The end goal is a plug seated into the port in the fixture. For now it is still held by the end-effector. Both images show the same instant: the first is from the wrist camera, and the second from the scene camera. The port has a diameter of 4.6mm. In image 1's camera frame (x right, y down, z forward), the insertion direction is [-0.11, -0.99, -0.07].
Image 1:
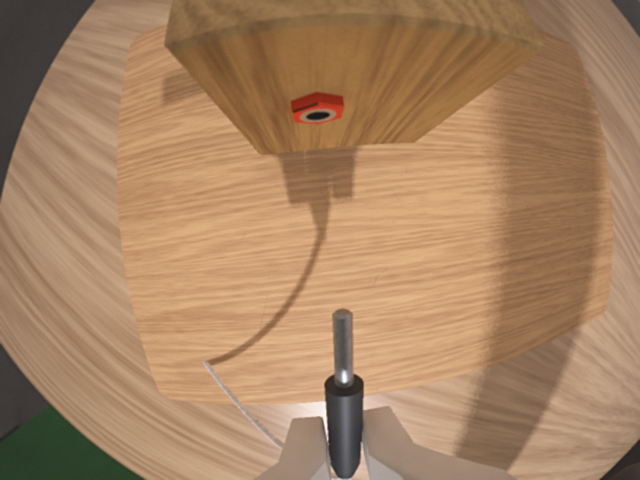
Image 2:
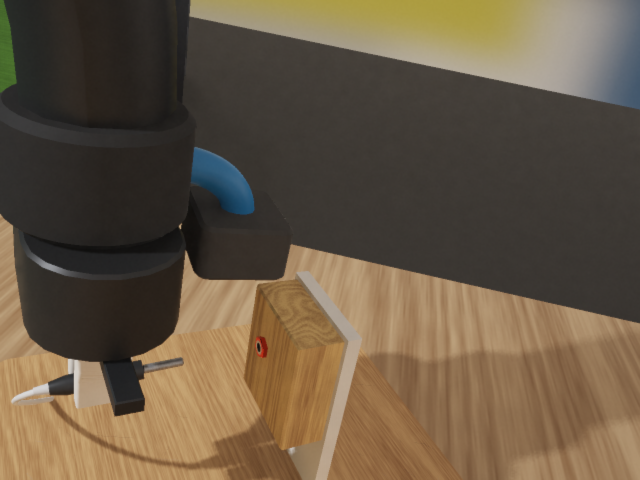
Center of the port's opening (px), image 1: (318, 115)
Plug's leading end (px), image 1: (342, 311)
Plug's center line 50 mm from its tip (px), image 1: (345, 462)
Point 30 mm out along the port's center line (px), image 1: (335, 275)
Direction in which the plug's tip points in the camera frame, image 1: [-0.05, -0.98, -0.17]
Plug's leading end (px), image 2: (183, 361)
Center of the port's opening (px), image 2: (258, 347)
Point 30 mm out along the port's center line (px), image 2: (198, 357)
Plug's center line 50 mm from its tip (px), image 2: (65, 385)
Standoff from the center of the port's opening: 37.1 mm
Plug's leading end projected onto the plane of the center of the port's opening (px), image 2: (259, 348)
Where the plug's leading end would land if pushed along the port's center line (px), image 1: (321, 115)
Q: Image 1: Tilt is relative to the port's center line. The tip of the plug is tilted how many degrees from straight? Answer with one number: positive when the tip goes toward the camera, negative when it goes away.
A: +5.6°
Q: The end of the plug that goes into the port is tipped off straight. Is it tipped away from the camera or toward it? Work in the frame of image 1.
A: toward
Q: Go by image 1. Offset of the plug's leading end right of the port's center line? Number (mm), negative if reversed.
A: +0.6
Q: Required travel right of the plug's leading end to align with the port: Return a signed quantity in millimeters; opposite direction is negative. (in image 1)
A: -0.6
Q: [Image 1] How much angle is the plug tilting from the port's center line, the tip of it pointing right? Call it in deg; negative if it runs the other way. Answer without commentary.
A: +3.7
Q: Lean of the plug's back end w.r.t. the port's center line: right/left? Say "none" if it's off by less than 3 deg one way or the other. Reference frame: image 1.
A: Left
